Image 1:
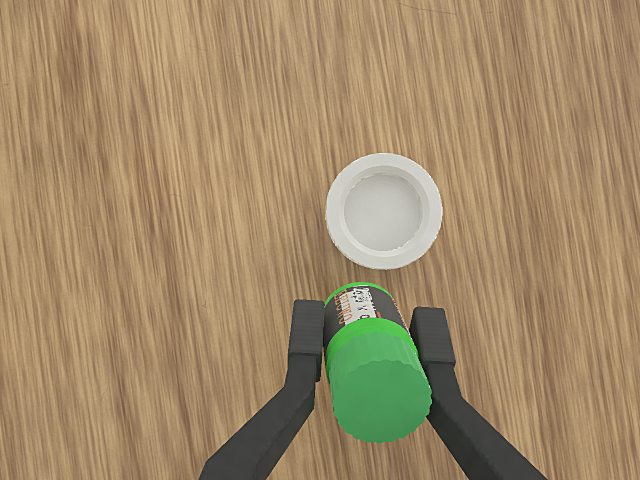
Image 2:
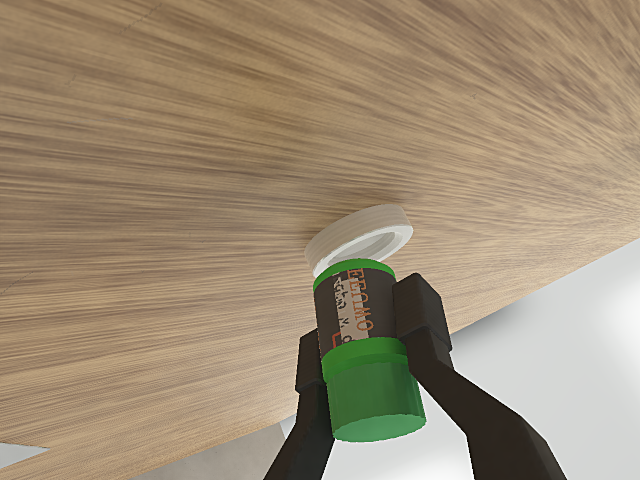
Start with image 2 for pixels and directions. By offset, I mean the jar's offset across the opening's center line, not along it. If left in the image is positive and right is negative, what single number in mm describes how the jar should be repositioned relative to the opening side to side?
-6.2 mm
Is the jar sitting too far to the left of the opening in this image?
Yes
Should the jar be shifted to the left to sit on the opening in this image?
No
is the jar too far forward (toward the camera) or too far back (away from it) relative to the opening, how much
too far forward, 34.1 mm
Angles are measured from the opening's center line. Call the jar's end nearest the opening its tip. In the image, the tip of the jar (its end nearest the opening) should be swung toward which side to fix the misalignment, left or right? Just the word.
left
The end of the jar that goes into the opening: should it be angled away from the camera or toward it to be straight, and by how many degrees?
Toward the camera, 18°
